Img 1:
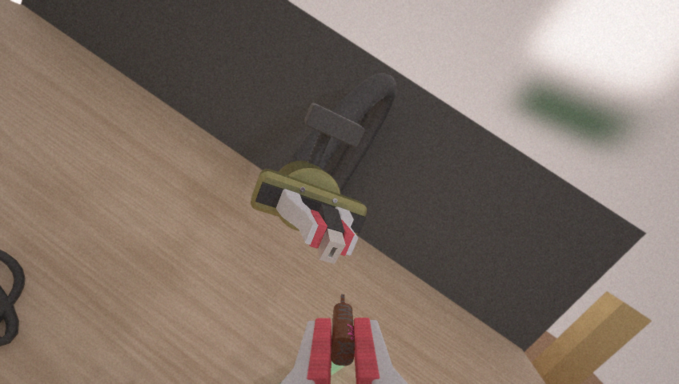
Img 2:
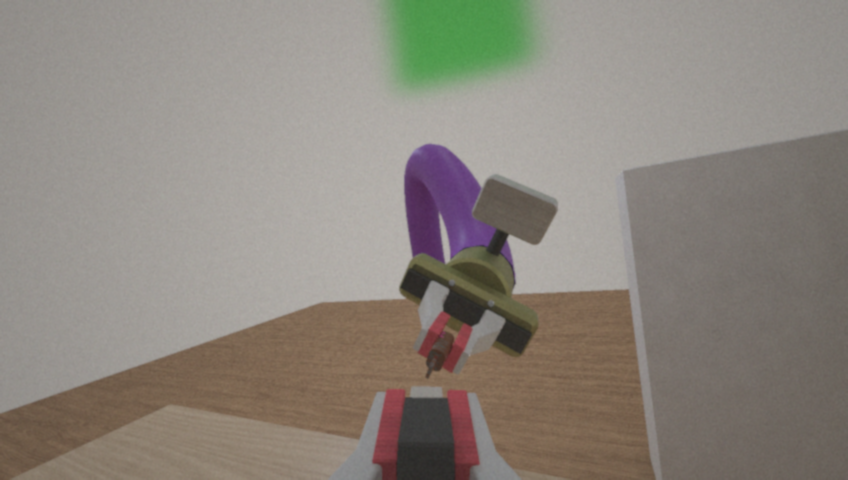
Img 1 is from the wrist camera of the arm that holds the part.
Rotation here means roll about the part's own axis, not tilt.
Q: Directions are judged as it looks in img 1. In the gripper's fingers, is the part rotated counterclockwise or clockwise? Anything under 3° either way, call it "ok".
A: Clockwise
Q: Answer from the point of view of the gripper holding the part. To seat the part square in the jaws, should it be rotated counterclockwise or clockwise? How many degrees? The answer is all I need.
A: Counterclockwise, 6°
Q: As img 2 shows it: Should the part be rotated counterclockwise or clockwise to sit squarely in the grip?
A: Clockwise
